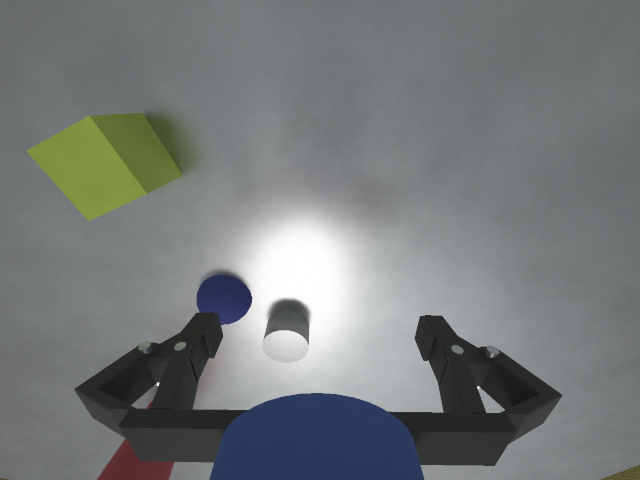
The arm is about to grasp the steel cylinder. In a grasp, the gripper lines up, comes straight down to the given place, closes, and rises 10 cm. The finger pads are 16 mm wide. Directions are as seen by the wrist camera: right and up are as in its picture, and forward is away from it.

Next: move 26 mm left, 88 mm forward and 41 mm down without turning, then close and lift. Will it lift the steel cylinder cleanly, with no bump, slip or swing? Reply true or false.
true
